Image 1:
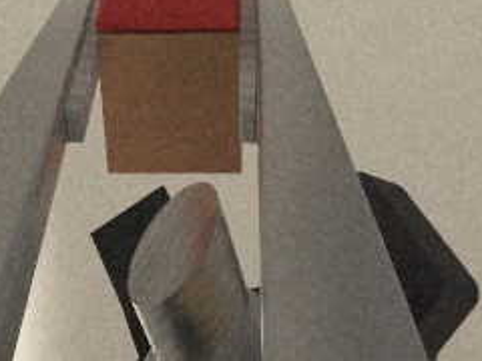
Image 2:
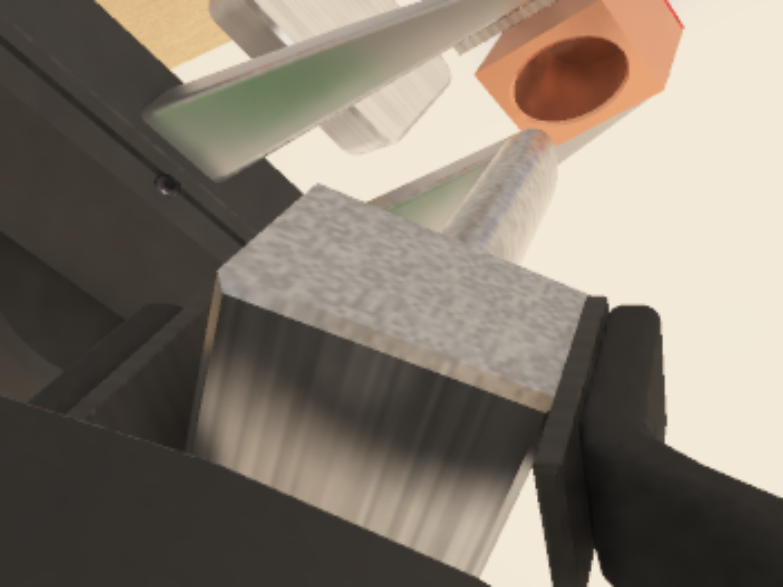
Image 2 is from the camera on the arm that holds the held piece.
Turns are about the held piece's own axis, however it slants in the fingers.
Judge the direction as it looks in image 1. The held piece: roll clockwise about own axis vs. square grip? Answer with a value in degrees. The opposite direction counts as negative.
-26
